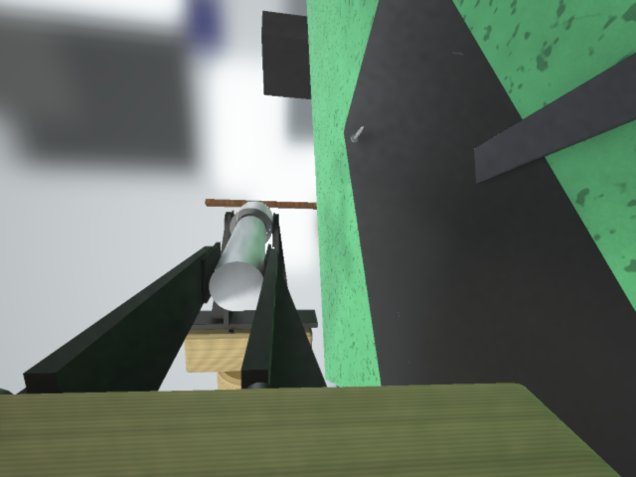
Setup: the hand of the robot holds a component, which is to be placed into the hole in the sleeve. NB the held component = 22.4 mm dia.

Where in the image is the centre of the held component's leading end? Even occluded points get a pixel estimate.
(250, 230)
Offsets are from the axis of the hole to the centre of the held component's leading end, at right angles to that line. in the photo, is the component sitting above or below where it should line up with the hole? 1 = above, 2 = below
1
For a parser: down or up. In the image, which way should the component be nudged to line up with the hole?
down
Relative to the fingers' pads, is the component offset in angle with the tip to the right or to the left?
Left
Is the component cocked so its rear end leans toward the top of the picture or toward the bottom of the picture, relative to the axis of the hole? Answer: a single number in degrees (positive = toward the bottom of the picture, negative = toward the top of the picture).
0
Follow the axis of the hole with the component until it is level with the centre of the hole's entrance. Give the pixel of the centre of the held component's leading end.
(252, 226)
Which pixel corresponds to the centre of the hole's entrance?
(251, 228)
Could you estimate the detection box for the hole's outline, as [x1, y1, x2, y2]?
[235, 213, 266, 243]
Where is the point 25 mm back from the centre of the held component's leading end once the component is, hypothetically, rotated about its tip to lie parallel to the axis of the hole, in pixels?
(247, 239)
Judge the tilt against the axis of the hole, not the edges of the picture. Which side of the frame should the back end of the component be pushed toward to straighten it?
Left
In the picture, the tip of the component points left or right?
left
